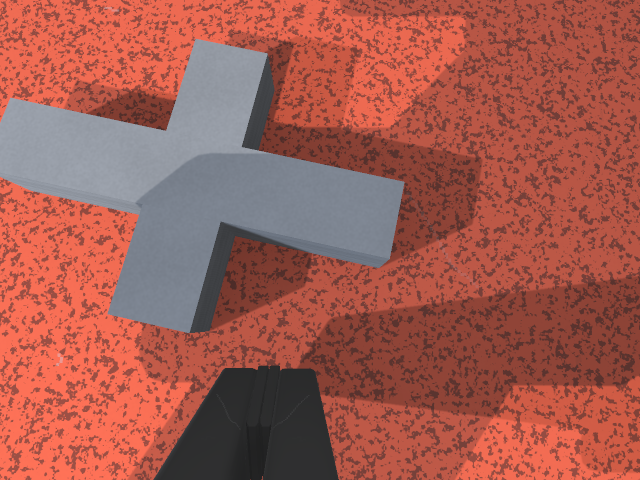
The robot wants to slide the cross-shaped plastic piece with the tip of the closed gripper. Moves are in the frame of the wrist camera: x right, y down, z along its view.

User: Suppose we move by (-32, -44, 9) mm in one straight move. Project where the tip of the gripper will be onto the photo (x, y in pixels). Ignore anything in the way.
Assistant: (139, 188)

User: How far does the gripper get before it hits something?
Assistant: About 12 mm
